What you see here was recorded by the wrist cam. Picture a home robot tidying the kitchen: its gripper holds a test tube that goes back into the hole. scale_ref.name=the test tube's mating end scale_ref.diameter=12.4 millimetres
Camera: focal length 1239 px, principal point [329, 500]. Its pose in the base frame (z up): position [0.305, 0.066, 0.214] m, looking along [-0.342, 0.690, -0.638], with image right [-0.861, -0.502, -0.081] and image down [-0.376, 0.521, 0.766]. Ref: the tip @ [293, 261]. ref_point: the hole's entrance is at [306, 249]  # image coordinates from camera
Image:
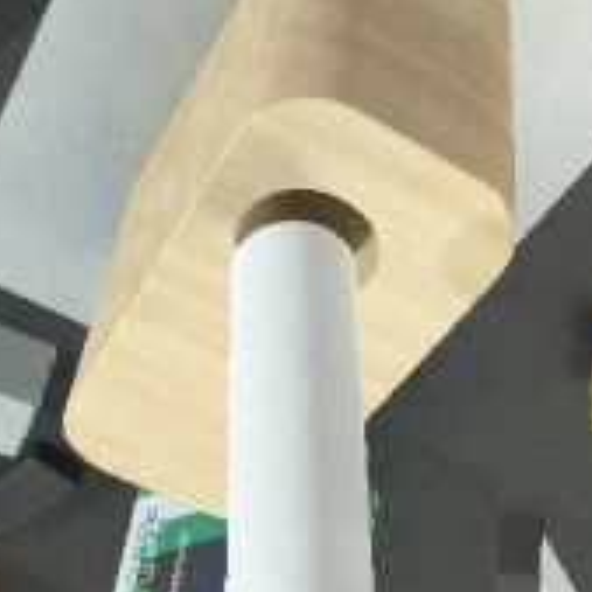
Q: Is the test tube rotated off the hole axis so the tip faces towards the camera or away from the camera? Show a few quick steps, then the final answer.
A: Tip at [293, 261]
30 mm back along its center line: [298, 515]
If it were straight, that would be at [258, 487]
The difference has a component of 25.5 px away from the camera
At about 7.32 px/mm, that's 25.5 / 7.32 = 3.5 mm
Its tail end leans asin(3.5 / 30) = 7° that way, so its tip points towards the camera
So: towards

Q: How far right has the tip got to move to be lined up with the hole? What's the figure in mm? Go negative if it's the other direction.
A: 1.2

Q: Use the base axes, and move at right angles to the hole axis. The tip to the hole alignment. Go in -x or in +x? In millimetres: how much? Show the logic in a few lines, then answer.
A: Move right ≈ 1.2 mm, along [-0.92, -0.38, 0.00]
Move away from the camera ≈ 7.1 mm, along [-0.38, 0.92, 0.00]
x: 1.2 × -0.92 + 7.1 × -0.38 = -3.8 mm
So: -x, 3.8 mm

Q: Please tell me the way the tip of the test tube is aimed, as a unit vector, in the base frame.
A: [0.16, -0.06, -0.98]

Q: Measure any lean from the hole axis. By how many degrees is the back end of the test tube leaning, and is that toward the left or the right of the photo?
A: 7°, toward the right.

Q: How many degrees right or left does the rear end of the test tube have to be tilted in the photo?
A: 7° left.

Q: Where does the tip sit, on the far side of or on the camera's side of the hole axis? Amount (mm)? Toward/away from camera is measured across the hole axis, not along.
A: camera's side, 7.1 mm

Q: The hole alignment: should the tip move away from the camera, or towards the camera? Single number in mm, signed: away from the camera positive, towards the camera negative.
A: 7.1

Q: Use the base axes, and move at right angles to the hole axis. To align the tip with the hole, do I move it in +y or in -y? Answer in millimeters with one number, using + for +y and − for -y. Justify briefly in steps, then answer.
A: Move right ≈ 1.2 mm, along [-0.92, -0.38, 0.00]
Move away from the camera ≈ 7.1 mm, along [-0.38, 0.92, 0.00]
y: 1.2 × -0.38 + 7.1 × 0.92 = 6.1 mm
So: 6.1

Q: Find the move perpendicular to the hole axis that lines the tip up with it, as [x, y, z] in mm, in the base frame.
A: [-3.8, 6.2, 0.0]

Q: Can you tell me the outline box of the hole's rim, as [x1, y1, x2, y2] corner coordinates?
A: [234, 189, 379, 305]

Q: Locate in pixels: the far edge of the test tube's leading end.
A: [287, 298]

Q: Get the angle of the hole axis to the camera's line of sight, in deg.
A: 39°

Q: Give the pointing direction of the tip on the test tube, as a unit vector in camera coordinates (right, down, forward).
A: [-0.03, -0.85, 0.53]

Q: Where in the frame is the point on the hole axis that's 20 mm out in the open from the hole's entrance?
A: [288, 376]

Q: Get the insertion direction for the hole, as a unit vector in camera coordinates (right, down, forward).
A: [0.08, -0.77, 0.64]

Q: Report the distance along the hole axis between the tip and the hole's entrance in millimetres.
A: 10.9 mm
